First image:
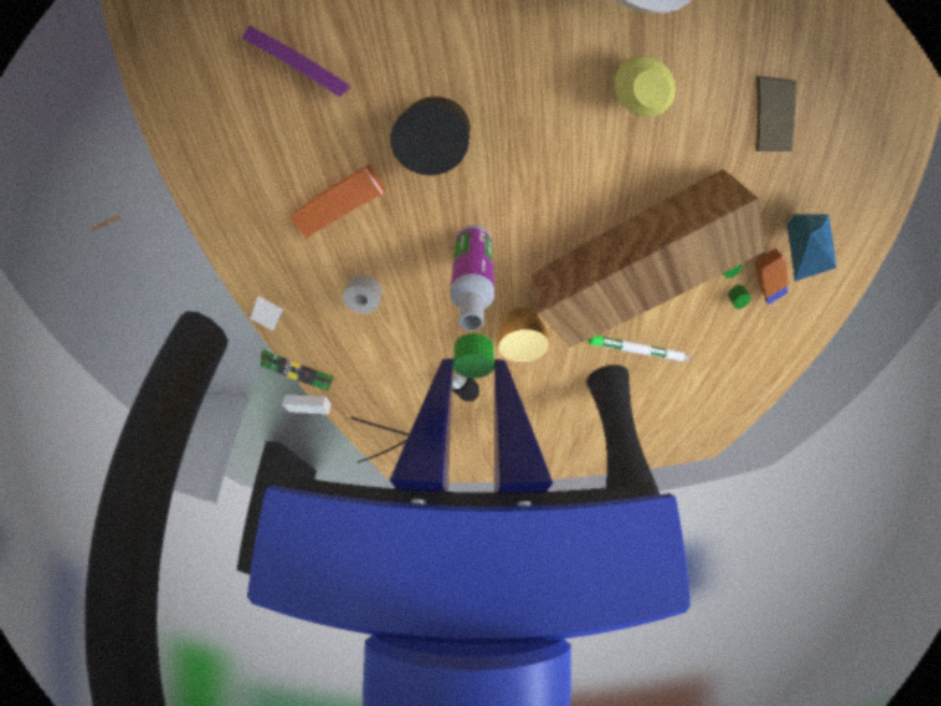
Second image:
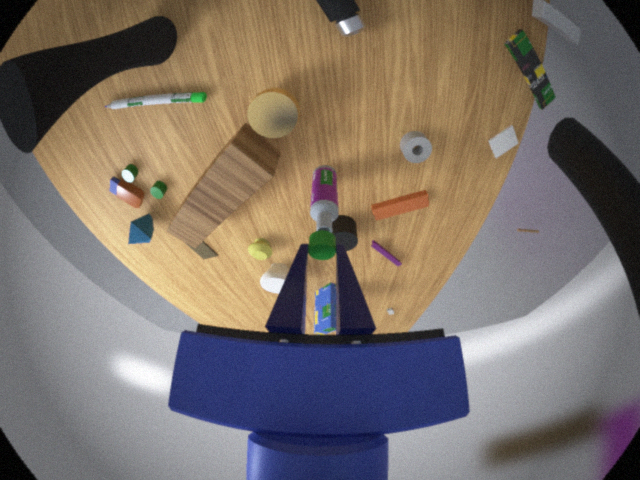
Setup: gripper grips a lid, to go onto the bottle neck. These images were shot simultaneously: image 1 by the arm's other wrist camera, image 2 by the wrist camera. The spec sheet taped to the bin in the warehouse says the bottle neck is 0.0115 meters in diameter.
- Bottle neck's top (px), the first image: x=471, y=322
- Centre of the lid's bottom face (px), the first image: x=473, y=346
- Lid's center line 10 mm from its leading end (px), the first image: x=473, y=364
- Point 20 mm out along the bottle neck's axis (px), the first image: x=470, y=356
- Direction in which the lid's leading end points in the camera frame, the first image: [0.02, -0.78, 0.62]
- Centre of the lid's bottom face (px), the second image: x=322, y=238
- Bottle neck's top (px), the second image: x=324, y=231
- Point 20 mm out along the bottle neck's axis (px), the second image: x=324, y=254
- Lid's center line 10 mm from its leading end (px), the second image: x=322, y=250
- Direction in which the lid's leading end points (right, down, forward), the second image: [0.02, -0.78, 0.62]
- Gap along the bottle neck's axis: 10 mm
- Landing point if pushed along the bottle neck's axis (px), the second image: x=322, y=227
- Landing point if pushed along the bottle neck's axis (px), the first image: x=474, y=329
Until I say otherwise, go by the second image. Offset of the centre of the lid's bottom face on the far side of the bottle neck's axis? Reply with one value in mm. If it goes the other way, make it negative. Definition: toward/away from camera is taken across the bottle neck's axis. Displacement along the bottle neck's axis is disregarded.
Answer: -5
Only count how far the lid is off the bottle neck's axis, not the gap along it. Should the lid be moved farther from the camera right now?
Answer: Yes
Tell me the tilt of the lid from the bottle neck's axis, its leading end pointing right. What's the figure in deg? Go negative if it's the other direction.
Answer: 0
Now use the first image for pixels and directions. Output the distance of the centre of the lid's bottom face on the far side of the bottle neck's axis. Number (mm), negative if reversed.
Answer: 5
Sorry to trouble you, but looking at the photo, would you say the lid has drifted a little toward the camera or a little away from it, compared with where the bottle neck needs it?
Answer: away
